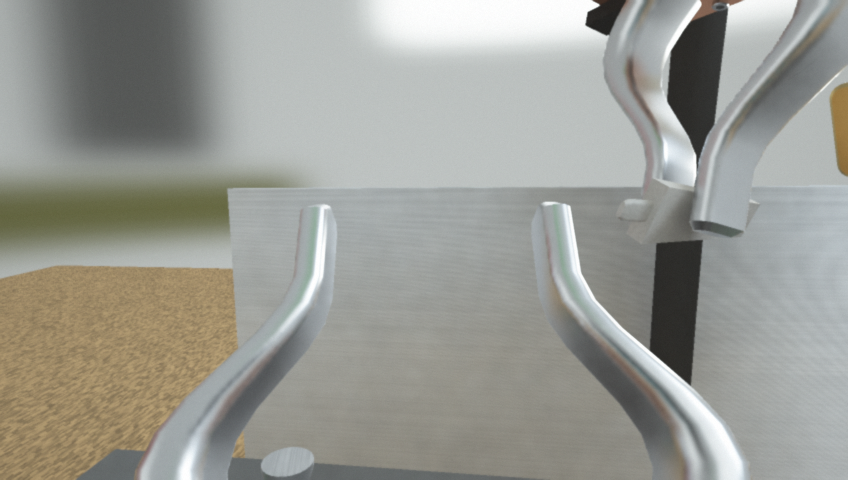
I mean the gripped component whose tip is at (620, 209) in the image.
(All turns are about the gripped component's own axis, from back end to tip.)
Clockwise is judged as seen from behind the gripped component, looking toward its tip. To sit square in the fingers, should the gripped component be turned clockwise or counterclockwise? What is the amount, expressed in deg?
Clockwise, 27.3°
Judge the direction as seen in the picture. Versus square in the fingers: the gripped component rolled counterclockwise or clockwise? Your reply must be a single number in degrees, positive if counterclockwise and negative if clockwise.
-27.3
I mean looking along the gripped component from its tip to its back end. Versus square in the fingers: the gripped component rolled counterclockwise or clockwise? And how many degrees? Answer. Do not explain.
Clockwise, 27.3°
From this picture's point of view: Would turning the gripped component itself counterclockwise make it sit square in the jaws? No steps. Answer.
Yes
